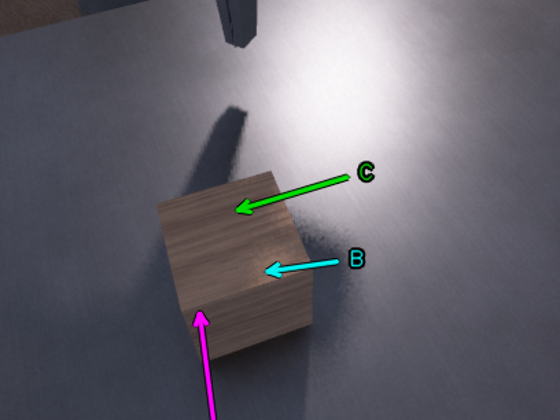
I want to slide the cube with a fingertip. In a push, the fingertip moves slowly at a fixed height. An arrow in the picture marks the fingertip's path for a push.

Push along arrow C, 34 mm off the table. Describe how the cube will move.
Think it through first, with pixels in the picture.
The push goes from [347, 177] to [238, 209].
In the picture, it goes mostly left.
The center of mass is at [236, 265]. Projected to the push's height, it's at [234, 253].
The push's line passes above the center of mass.
Pushing left, above the center of mass, turns it counterclockwise.
Answer: It slides, and turns counterclockwise by about 30° (seen from above).
